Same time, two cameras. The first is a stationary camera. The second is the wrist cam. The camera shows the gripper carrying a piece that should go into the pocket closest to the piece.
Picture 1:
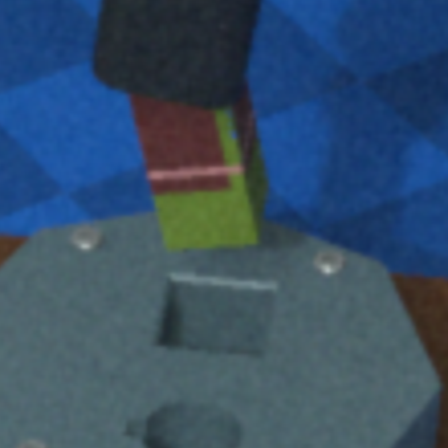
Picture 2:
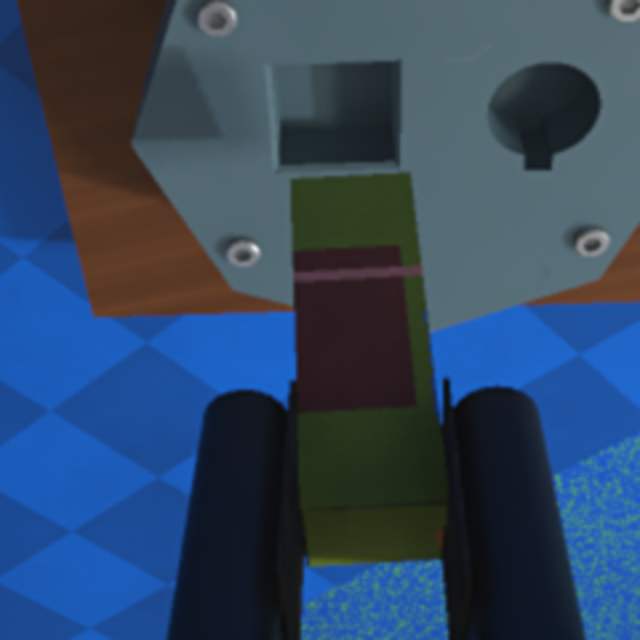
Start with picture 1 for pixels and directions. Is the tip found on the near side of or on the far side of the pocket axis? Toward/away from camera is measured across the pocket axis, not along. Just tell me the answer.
near side

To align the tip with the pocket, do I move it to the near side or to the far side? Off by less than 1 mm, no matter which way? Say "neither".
far side

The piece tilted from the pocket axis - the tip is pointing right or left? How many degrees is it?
right, 12°

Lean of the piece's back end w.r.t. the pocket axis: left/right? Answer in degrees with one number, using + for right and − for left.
-12
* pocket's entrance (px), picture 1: (216, 314)
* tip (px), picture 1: (218, 218)
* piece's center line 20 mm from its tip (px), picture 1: (195, 118)
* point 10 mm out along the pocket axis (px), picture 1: (218, 267)
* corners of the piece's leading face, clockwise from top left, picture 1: (179, 192), (269, 185), (258, 245), (166, 251)
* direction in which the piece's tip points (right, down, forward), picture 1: [0.21, 0.65, 0.74]
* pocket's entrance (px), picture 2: (334, 118)
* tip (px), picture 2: (351, 211)
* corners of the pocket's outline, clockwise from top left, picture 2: (270, 68), (395, 64), (395, 164), (278, 168)
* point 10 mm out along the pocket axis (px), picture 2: (335, 159)
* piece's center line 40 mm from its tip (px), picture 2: (372, 499)
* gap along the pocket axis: 21.6 mm
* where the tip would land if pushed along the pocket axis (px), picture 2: (347, 117)
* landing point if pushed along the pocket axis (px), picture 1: (215, 321)
